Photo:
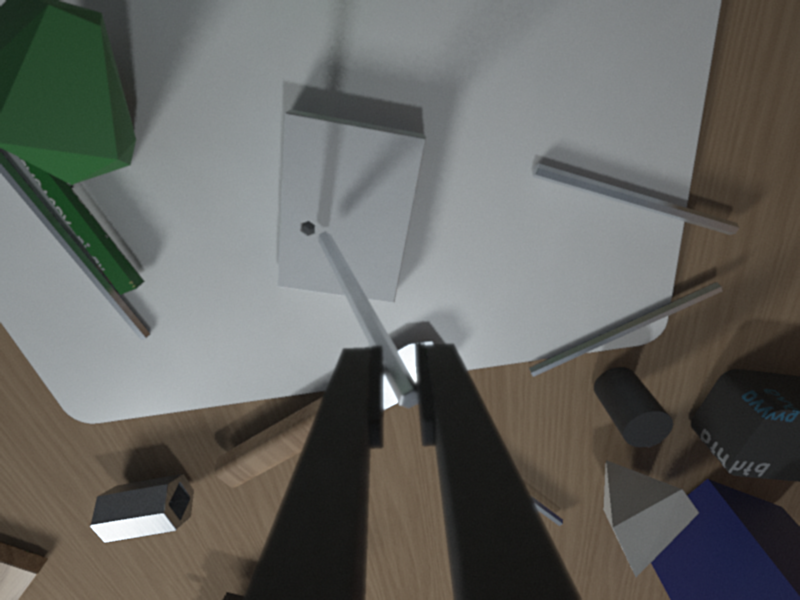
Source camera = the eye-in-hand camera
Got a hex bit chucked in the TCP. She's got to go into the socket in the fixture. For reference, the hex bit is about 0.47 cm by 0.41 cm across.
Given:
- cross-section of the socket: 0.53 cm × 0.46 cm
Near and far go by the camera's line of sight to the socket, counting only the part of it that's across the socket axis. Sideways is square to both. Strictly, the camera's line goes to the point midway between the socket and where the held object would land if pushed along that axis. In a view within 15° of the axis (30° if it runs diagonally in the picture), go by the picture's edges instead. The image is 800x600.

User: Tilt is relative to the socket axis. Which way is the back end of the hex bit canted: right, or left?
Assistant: It's canted right.
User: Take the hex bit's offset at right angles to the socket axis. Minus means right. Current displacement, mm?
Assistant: -6.2 mm
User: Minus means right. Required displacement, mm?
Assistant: 6.2 mm
